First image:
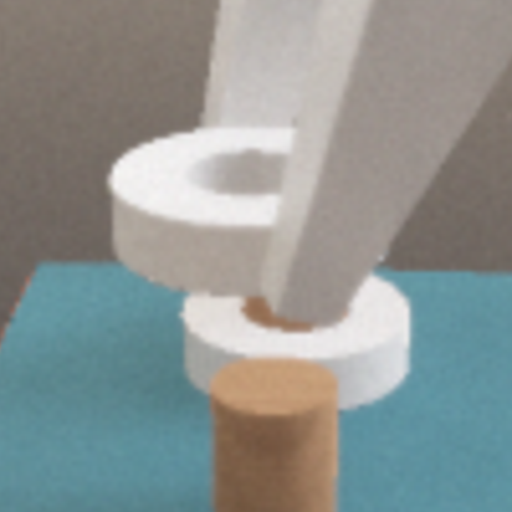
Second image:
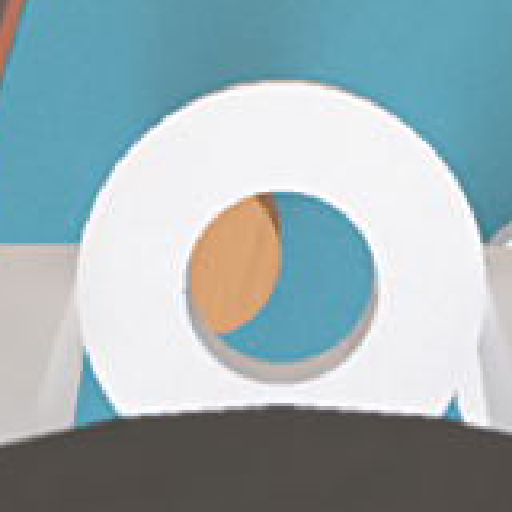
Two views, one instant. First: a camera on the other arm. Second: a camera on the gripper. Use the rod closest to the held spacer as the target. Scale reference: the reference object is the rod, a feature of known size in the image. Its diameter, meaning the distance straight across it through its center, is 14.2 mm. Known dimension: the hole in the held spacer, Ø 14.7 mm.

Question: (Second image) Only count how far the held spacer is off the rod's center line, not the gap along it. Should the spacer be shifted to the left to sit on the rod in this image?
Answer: Yes
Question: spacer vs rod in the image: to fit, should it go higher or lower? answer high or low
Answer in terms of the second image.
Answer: low
